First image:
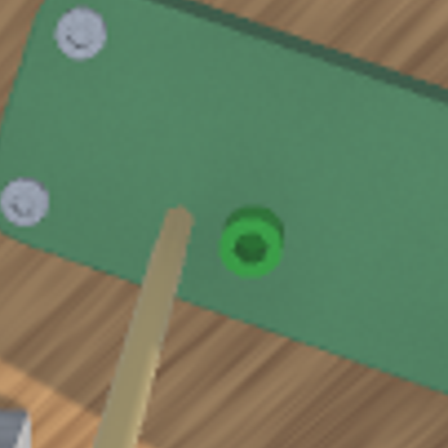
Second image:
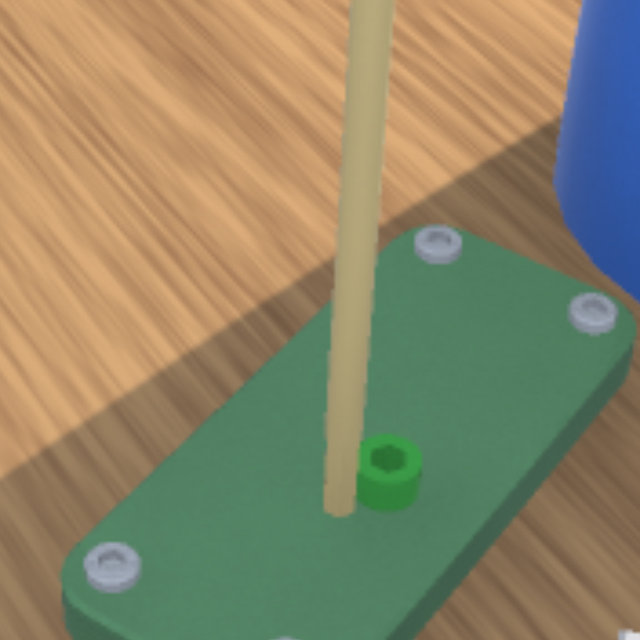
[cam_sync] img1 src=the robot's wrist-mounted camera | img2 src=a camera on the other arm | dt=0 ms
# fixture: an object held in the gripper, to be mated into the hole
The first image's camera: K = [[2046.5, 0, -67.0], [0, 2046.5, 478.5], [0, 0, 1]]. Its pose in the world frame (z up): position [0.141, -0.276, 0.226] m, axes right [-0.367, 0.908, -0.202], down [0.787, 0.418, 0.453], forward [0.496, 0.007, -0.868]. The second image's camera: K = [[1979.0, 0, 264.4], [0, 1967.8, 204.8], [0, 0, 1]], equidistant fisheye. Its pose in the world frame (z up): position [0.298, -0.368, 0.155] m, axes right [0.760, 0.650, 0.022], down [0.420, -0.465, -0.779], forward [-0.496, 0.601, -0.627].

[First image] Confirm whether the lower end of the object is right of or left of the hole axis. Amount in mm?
left, 8.4 mm
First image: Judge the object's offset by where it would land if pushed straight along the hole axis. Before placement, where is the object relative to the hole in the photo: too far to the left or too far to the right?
It's too far to the left.
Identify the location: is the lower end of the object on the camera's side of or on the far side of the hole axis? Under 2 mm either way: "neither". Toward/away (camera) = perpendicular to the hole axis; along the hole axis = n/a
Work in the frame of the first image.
neither
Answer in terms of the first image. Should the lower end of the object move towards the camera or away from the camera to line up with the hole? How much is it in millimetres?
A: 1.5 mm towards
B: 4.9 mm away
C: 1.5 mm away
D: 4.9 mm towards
C
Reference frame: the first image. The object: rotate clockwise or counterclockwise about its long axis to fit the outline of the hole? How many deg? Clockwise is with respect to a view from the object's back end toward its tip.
Hard to tell from this view: probably between 12 degrees clockwise and 20 degrees counterclockwise. A closer look or another angle would help.
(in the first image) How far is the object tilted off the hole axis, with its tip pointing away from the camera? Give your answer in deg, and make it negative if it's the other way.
0
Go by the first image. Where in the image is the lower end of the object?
(178, 219)
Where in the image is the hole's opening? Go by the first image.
(250, 248)
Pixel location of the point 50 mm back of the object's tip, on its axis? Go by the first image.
(124, 412)
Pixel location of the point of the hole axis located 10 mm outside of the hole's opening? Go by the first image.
(244, 282)
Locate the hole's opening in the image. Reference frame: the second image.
(388, 458)
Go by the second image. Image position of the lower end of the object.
(338, 506)
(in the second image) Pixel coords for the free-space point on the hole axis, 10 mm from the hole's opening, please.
(395, 387)
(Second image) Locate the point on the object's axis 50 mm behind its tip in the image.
(366, 92)
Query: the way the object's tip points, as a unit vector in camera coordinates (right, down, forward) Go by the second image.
[-0.02, 0.78, 0.63]
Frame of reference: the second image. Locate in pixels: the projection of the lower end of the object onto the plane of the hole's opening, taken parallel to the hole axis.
(338, 507)
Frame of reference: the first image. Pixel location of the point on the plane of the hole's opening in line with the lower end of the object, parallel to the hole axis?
(178, 219)
